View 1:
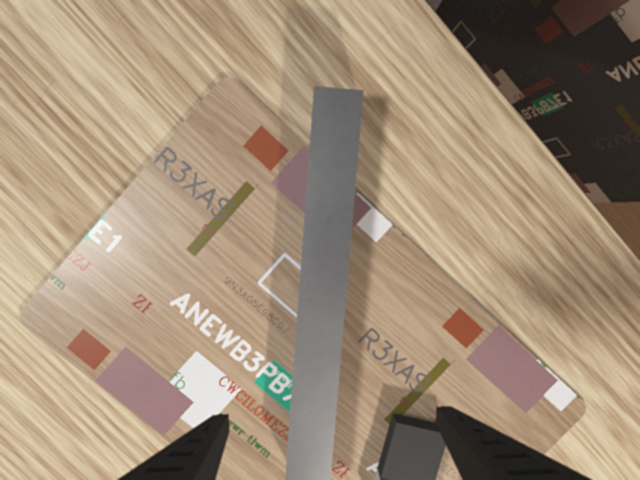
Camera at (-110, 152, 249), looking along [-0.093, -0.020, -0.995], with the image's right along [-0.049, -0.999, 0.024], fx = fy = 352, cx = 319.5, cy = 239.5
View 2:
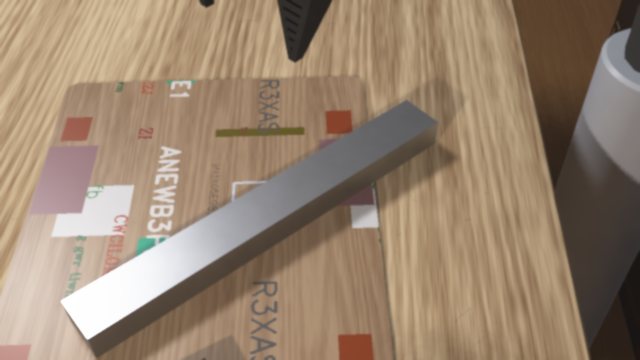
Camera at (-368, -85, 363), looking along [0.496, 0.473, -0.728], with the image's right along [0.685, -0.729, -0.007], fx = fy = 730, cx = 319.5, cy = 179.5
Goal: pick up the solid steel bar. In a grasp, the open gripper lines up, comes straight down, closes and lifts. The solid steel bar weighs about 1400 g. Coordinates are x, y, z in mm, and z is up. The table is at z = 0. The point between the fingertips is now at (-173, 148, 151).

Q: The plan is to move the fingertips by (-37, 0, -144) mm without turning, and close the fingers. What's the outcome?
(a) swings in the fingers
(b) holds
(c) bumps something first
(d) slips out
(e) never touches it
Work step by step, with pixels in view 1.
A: Open fingertips: (279, 348) and (365, 345)
Their height above the table: 7 mm
Way in: clear.
The fingers overlap it by 14 mm from their tips.
Width at the pads: 32 mm
Once gripped, the pads press on it about 5° from head-on.
Weight: about 1400 g
Center of mass: (321, 293), 40 mm horizontally from the middle of where it's gripped
That's more twist than the pads can resist.
Answer: a

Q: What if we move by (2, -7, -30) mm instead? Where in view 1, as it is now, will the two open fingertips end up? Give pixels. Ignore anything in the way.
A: (265, 369) and (425, 364)

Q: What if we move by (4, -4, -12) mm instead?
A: (250, 388) and (435, 381)

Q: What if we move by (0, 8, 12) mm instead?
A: (187, 452) and (420, 443)

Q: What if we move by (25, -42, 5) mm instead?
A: (370, 336) and (587, 330)

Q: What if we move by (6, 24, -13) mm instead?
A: (163, 385) and (349, 379)

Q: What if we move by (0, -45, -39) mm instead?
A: (363, 357) and (512, 352)

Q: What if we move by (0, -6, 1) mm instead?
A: (250, 423) and (457, 415)
